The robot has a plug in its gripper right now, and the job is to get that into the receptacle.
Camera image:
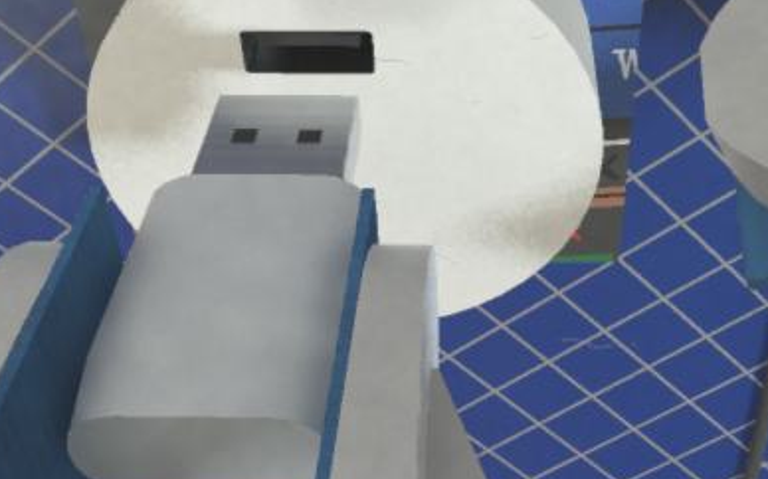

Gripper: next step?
It's lined up and straight, so push it straight in.
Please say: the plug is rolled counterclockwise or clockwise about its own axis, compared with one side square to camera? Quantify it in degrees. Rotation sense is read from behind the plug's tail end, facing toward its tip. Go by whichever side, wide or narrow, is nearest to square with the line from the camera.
Counterclockwise, 17°
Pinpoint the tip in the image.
(291, 114)
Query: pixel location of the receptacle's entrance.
(308, 52)
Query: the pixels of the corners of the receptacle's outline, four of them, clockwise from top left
(238, 30), (372, 31), (375, 74), (245, 73)
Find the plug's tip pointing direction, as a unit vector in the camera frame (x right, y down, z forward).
[0.01, -0.55, 0.84]
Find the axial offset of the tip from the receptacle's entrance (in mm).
9.2 mm
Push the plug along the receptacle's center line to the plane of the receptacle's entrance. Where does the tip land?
(308, 52)
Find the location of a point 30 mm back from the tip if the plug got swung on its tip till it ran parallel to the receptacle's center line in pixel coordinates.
(211, 413)
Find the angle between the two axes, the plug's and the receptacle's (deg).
0°
